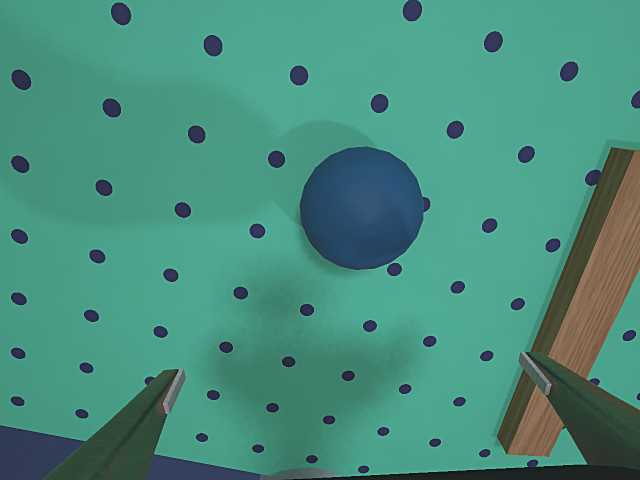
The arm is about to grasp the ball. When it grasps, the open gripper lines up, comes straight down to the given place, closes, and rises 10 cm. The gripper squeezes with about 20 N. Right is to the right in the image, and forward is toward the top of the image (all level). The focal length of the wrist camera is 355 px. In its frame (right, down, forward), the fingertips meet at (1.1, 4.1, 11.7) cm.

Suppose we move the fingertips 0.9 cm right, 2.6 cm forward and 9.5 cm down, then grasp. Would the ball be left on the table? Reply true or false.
false

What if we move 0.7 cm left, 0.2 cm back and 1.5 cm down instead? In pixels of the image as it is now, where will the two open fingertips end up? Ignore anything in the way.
(179, 349) and (476, 335)

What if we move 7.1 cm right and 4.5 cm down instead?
(376, 298) and (619, 287)

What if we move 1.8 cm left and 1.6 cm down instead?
(150, 342) and (448, 328)
